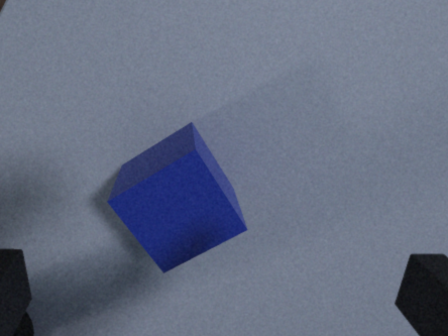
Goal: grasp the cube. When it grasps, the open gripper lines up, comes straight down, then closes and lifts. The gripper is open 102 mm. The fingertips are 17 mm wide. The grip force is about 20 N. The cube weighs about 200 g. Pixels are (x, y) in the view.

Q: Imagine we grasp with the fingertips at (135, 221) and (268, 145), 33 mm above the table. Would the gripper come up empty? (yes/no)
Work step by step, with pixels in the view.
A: Way in: clear.
The fingers overlap it by 28 mm from their tips.
Width at the pads: 60 mm
Once gripped, the pads press on it head-on.
Weight: about 200 g
Center of mass: (178, 194), 1 mm horizontally from the middle of where it's gripped
The pads can hold that.
Answer: no
